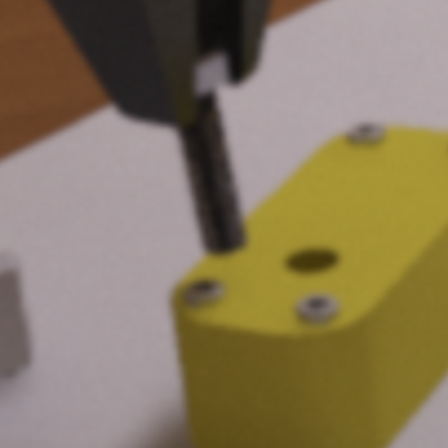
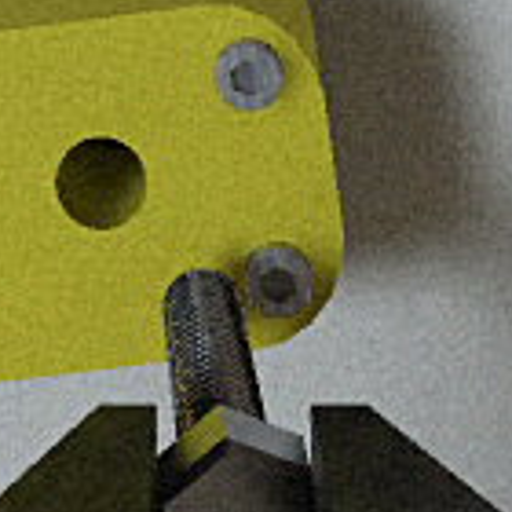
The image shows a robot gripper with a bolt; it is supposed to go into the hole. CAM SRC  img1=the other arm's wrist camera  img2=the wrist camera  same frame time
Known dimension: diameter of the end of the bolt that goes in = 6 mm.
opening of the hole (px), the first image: (311, 260)
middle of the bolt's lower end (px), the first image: (225, 245)
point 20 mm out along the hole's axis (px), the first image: (294, 118)
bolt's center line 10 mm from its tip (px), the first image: (210, 177)
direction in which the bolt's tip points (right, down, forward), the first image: [0.17, 0.85, 0.49]
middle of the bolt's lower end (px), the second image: (200, 306)
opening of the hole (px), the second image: (101, 183)
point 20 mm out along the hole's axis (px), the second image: (75, 302)
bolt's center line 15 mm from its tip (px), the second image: (218, 413)
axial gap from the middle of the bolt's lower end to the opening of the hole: 4.6 mm
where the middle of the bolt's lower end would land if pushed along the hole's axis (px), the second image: (202, 278)
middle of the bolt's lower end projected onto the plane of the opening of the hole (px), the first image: (230, 277)

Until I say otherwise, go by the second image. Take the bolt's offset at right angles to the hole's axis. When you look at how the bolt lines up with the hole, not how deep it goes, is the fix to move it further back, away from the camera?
No

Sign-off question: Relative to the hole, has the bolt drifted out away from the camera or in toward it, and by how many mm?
Out away from the camera, 6.1 mm

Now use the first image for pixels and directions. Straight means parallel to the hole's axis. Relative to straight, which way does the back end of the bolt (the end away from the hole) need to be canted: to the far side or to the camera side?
Far side

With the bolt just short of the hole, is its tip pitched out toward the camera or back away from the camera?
Back away from the camera
